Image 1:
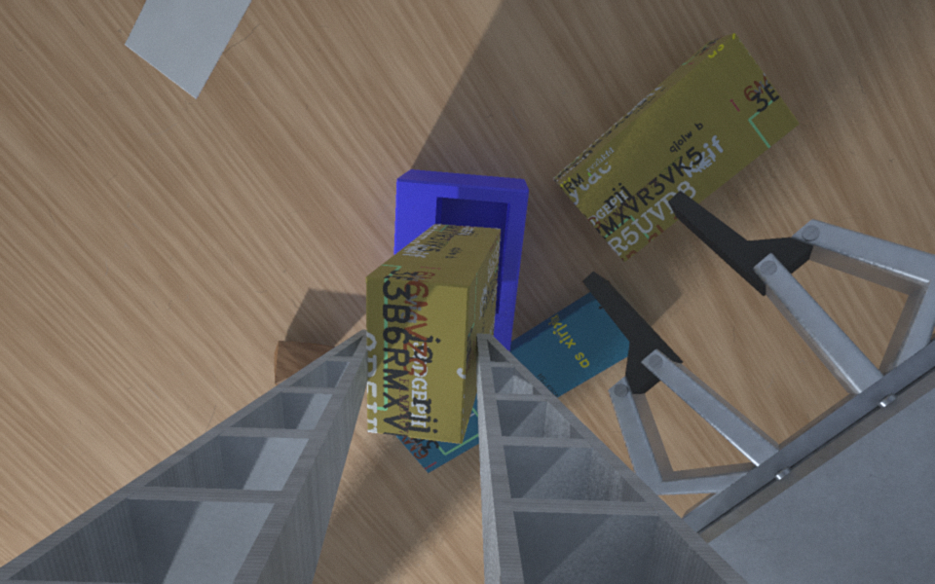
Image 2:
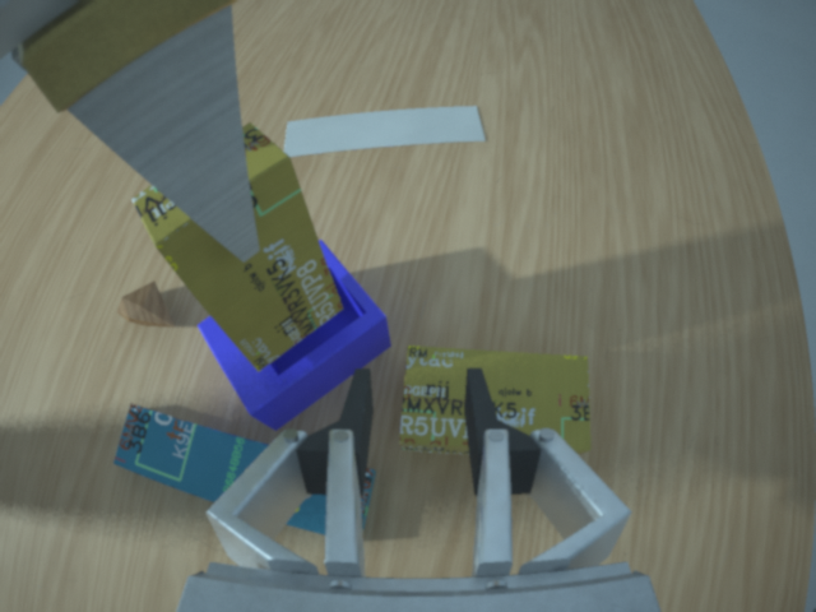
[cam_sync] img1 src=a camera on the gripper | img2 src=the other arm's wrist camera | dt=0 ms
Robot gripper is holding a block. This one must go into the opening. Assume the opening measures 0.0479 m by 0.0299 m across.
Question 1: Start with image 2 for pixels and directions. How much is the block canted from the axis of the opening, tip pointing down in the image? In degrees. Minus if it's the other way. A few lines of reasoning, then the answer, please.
Tip at (285, 320)
30 mm back along its center line: (262, 281)
If it were straight, that would be at (264, 287)
The difference has a component of 7.0 px up in the image
At about 2.4 px/mm, that's 7.0 / 2.4 = 2.9 mm
Its rear end leans asin(2.9 / 30) = 6° that way, so its tip points down in the image
Answer: +6
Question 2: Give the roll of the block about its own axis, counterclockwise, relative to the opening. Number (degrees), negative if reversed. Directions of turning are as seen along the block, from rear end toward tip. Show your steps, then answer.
Across its tip, its midline runs from (244, 350) to (325, 290)
Matched to the opening, that would run from (244, 348) to (326, 292)
So it's rolled about 2° counterclockwise
Answer: +2
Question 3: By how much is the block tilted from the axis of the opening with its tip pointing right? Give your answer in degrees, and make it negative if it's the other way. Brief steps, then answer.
Tip at (285, 320)
30 mm back along its center line: (262, 281)
If it were straight, that would be at (264, 287)
The difference has a component of 3.0 px left
At about 2.48 px/mm, that's 3.0 / 2.48 = 1.2 mm
Its rear end leans asin(1.2 / 30) = 2° that way, so its tip points right
Answer: +2
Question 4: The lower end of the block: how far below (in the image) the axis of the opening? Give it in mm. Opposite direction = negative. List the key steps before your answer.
Tip at (285, 320), opening at (304, 319)
Gap along the axis ≈ 8.9 mm
Pushed straight in, it lands at (290, 327)
Its miss has a component of 8.7 px down in the image
Scale that way ≈ 2.07 px/mm
Offset = 8.7 / 2.07 = 4.2 mm
Answer: +4.2
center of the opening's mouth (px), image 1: (468, 257)
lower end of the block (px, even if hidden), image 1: (464, 280)
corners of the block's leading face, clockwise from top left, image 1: (435, 225), (499, 229), (492, 333), (432, 327)
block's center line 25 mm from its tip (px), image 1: (454, 297)
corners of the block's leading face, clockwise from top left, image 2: (231, 330), (309, 273), (341, 309), (259, 371)
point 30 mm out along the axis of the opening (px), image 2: (287, 288)
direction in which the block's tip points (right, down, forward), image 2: [0.06, 0.49, 0.87]
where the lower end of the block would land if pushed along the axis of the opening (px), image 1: (466, 274)
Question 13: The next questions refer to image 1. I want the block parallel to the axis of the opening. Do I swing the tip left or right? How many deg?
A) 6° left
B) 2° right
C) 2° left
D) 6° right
A
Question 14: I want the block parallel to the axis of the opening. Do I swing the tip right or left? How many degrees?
6° left
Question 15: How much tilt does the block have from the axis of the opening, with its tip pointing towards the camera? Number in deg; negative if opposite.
-1
